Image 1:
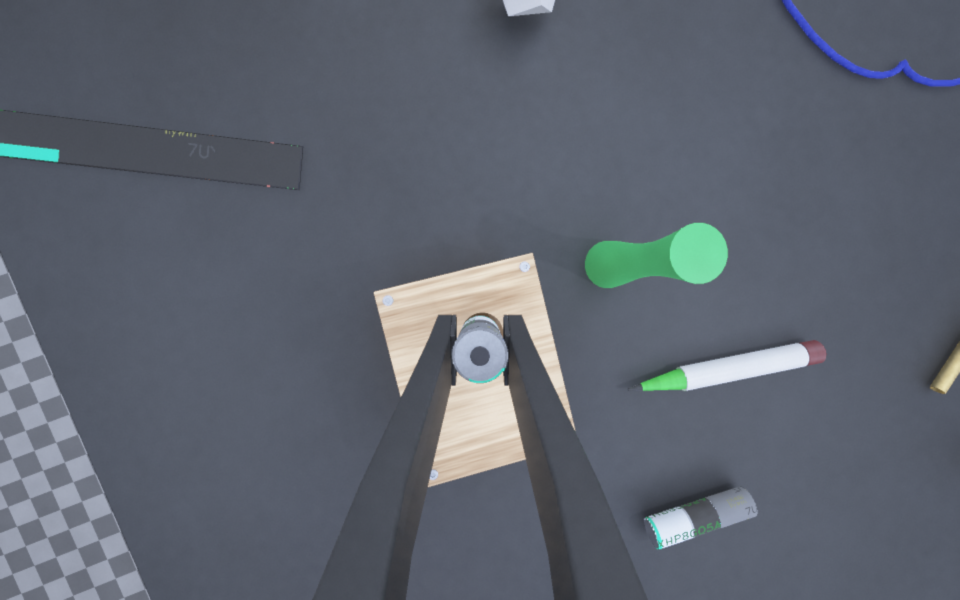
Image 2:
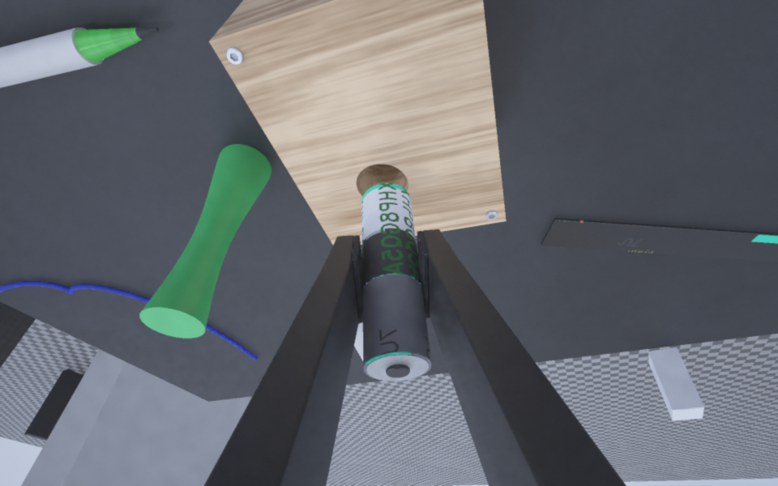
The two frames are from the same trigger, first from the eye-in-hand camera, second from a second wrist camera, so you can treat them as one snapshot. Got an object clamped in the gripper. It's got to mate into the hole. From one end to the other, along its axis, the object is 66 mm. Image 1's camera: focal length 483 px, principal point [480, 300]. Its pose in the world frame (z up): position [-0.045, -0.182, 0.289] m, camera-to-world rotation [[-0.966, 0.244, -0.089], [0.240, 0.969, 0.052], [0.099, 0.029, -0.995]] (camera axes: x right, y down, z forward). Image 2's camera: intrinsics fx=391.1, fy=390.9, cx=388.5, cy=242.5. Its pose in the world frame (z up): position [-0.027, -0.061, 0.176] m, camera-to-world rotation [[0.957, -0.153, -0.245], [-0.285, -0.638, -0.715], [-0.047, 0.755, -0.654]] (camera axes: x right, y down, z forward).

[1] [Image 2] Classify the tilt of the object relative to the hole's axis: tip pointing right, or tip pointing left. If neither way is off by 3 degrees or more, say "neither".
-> Left

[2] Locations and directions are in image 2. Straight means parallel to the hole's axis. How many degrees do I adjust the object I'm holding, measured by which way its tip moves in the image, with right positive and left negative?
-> 6°

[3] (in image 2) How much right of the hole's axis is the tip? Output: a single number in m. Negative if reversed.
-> 0.0020

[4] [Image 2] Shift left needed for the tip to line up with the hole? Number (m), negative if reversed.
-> 0.0020

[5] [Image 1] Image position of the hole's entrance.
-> [482, 333]

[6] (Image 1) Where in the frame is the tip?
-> [480, 335]

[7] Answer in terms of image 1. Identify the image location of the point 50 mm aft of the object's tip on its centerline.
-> [480, 349]

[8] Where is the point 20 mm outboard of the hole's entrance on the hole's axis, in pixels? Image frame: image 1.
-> [487, 338]

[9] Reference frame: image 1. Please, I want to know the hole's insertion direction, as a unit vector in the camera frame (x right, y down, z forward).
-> [-0.10, -0.03, 0.99]

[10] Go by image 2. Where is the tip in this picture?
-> [386, 201]

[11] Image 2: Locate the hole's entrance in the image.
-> [382, 185]

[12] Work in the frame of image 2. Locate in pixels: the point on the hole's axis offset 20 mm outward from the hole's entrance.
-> [378, 221]

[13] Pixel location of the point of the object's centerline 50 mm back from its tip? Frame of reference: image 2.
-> [394, 319]

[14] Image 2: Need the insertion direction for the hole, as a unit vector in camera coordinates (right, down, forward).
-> [0.05, -0.75, 0.65]

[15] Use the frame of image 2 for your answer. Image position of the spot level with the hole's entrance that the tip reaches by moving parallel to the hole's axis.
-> [387, 184]

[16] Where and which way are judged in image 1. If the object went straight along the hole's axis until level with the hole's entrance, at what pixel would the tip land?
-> [478, 333]

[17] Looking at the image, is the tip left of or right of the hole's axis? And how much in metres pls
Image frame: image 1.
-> Left, 0.0020 m

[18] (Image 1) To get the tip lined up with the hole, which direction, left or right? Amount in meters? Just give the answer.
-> Right, 0.0020 m
